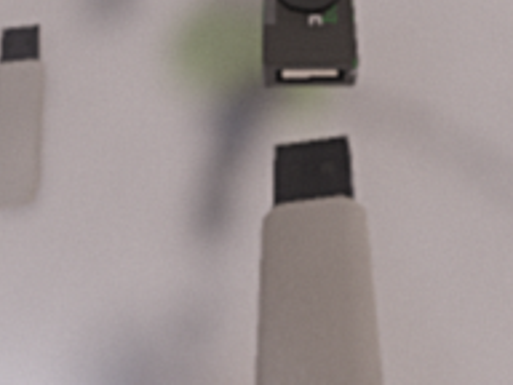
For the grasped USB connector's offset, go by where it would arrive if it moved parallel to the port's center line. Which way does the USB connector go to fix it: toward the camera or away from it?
Away from the camera, 5.8 mm.
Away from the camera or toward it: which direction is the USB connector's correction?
Away from the camera.
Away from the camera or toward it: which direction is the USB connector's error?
Toward the camera.
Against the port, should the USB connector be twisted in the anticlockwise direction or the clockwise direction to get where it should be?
clockwise
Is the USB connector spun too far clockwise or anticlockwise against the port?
anticlockwise
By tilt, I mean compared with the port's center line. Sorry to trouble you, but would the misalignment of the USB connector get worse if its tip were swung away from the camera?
Yes
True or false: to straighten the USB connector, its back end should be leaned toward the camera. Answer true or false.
false
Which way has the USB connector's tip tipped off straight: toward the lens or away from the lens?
Away from the lens, by 20.6°.
